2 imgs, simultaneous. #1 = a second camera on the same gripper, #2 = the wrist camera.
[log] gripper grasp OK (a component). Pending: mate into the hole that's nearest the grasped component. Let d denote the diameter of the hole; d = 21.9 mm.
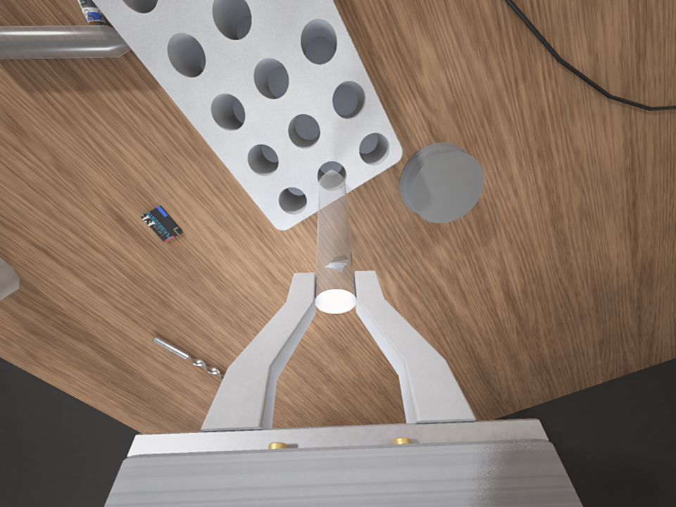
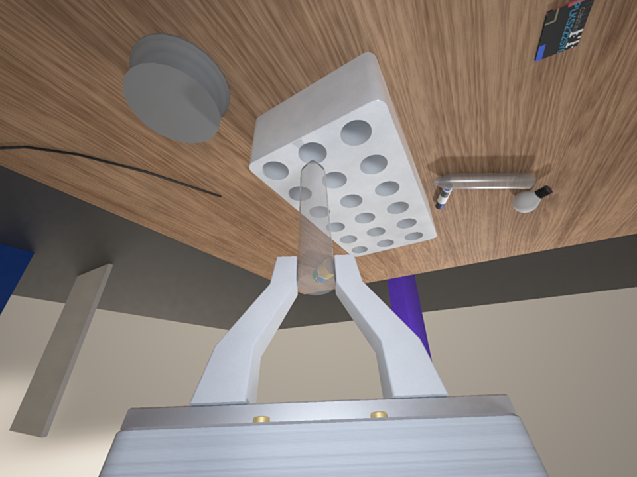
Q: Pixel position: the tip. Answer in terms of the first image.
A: (331, 172)
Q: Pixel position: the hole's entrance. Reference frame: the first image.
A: (332, 176)
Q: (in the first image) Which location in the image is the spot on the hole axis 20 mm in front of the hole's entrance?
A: (332, 183)
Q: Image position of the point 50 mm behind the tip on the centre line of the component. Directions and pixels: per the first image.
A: (333, 215)
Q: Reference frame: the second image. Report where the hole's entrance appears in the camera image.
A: (312, 153)
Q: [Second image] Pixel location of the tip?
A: (312, 162)
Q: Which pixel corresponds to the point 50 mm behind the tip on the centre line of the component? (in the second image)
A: (313, 203)
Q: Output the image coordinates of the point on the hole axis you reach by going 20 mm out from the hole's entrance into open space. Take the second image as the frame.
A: (312, 174)
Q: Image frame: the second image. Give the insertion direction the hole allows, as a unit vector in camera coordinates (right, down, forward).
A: [-0.02, -0.88, 0.47]
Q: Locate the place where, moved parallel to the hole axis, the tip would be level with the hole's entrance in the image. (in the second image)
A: (312, 157)
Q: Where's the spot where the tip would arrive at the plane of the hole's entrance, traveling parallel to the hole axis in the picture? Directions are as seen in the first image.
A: (331, 170)
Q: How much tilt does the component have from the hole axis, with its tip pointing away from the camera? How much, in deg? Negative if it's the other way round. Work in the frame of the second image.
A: 16
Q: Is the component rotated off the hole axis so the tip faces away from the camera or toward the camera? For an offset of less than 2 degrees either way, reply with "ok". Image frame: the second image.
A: Away
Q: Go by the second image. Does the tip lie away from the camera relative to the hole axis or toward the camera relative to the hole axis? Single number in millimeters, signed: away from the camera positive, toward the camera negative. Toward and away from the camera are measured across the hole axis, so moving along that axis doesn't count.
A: 4.0
